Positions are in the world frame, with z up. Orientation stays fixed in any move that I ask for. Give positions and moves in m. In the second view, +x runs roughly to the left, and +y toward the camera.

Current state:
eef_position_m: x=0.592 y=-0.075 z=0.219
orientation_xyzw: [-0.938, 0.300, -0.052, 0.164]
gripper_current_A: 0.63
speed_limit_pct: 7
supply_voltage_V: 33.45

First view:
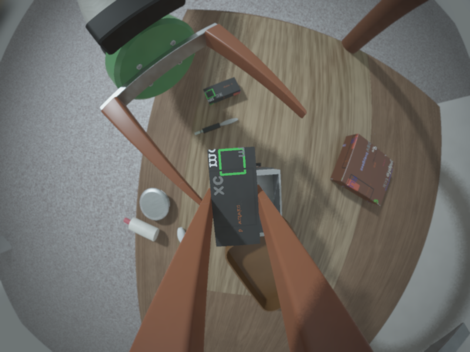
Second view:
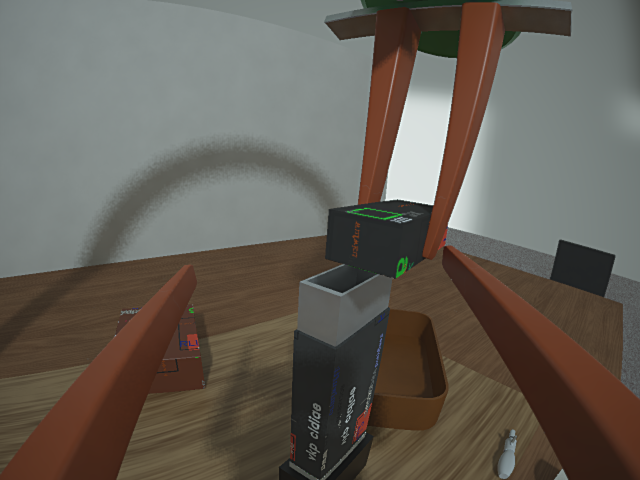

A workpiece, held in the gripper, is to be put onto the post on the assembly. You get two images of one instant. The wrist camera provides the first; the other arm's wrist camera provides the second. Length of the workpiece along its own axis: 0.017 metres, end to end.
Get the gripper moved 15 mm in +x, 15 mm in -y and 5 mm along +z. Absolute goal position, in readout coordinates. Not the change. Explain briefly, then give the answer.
Now at x=0.592 y=-0.075 z=0.219
Move by x=0.015 y=-0.015 z=0.005
x: 0.592 + 0.015 = 0.607
y: -0.075 - 0.015 = -0.090
z: 0.219 + 0.005 = 0.224
Answer: x=0.607 y=-0.090 z=0.224
